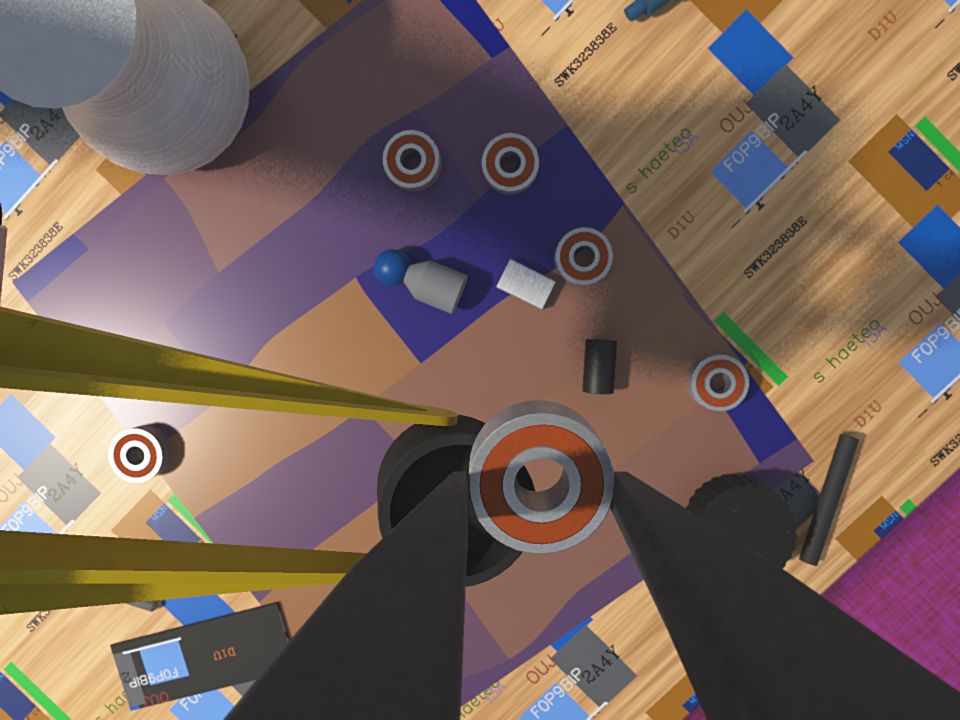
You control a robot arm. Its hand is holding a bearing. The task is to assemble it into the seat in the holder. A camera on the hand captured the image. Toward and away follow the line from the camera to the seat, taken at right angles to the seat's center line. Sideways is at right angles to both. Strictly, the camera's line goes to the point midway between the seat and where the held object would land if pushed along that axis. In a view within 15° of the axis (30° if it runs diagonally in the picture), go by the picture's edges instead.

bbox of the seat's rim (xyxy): [389, 444, 526, 577]
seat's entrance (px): [458, 511]
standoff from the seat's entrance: 0.0027 m
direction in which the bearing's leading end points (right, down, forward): [0.00, -0.16, 0.99]
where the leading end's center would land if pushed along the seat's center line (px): [534, 463]
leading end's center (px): [537, 466]
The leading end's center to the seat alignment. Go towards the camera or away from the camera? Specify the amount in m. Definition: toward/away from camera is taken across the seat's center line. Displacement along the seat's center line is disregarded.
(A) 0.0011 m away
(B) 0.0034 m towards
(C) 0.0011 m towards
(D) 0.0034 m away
A
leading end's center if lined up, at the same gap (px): [460, 515]
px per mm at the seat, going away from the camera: 4.0
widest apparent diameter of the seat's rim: 138 px
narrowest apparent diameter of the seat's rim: 130 px
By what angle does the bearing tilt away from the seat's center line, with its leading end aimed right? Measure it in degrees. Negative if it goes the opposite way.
8
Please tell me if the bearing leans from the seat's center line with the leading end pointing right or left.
right
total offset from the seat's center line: 0.0217 m
